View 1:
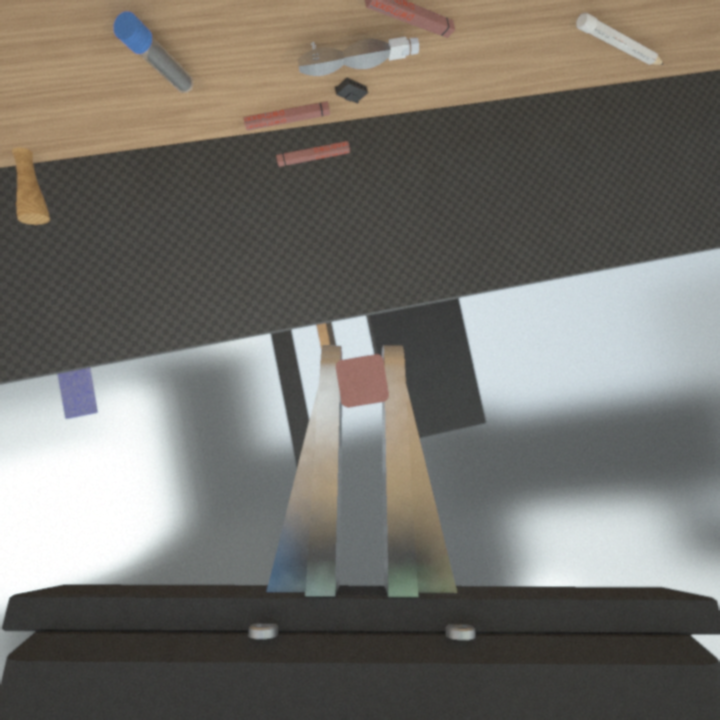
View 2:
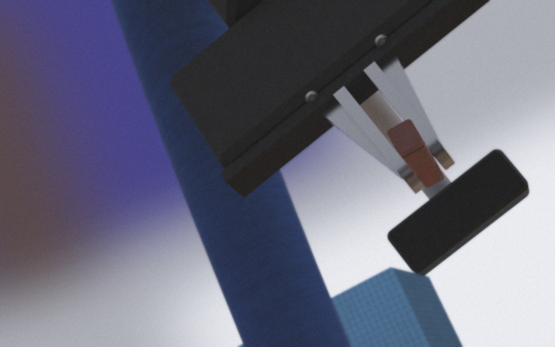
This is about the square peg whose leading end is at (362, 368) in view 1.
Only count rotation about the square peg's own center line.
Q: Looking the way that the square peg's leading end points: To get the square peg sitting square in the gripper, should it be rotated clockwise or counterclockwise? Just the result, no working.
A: clockwise
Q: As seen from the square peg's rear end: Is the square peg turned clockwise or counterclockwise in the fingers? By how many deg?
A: counterclockwise, 9.6°
